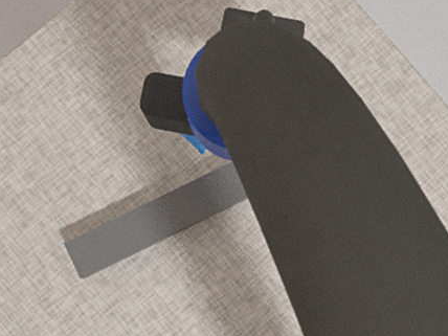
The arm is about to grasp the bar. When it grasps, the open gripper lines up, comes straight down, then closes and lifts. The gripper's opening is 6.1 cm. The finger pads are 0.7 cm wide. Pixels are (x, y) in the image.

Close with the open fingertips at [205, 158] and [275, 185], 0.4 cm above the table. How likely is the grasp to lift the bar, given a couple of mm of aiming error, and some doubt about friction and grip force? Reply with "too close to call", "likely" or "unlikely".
unlikely
